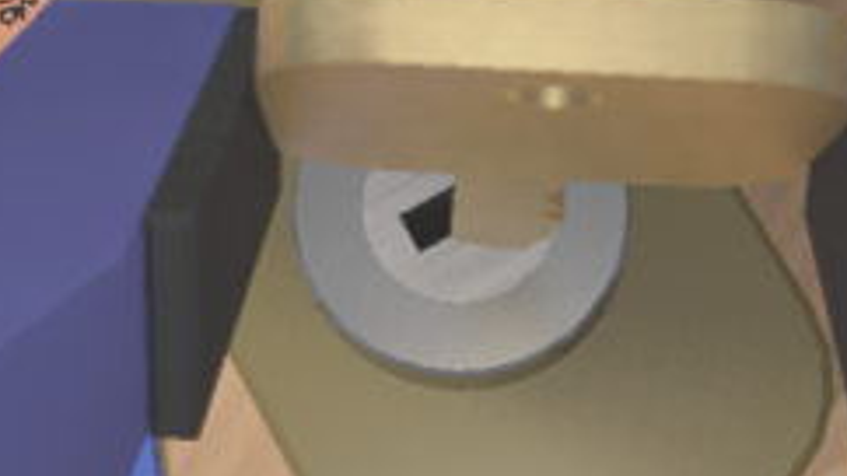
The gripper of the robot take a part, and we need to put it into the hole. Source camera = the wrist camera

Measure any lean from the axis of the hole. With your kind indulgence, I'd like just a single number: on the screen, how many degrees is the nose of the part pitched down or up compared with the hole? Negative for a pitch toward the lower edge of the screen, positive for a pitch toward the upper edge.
+4°

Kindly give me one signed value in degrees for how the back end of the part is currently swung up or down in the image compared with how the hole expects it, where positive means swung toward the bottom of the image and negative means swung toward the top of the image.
+4°

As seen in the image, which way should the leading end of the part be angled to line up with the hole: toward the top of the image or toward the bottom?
bottom

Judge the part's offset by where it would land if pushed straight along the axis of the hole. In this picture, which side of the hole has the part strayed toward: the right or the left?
It has strayed toward the right.

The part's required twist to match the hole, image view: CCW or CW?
CCW

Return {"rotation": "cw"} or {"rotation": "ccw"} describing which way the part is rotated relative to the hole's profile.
{"rotation": "cw"}

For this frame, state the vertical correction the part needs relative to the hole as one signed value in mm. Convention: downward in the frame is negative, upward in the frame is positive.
+4 mm

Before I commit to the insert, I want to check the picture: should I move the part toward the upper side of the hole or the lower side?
Move it toward the upper side in the picture.

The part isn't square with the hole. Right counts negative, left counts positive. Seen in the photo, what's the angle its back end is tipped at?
-2°

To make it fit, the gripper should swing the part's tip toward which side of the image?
Right
